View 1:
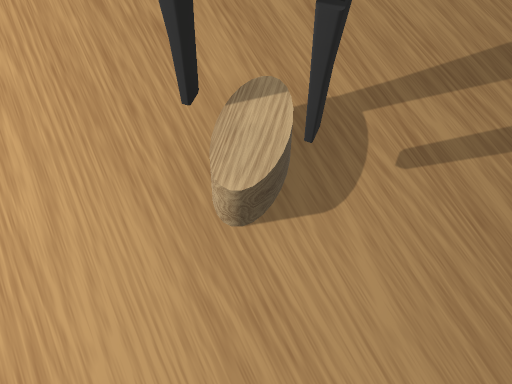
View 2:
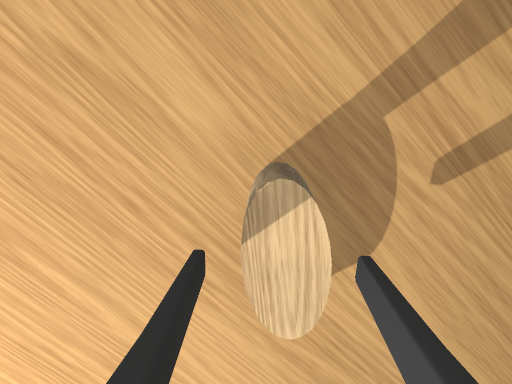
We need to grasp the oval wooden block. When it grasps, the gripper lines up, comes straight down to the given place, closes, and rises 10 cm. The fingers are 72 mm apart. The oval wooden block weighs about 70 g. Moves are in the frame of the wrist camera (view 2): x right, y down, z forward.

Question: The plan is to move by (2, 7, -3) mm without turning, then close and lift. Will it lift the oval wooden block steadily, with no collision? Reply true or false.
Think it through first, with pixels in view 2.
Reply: Open fingertips: (207, 278) and (362, 284)
Their height above the table: 47 mm
Way in: clear.
Between the pads: nothing. They close 11 mm short of it.
Answer: false

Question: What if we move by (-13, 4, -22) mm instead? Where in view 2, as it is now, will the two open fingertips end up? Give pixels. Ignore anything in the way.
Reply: (161, 286) and (343, 293)

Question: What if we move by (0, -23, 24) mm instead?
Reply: (213, 210) and (340, 214)

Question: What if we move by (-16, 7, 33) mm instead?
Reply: (188, 260) and (308, 264)

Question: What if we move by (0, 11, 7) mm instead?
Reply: (207, 280) and (351, 286)
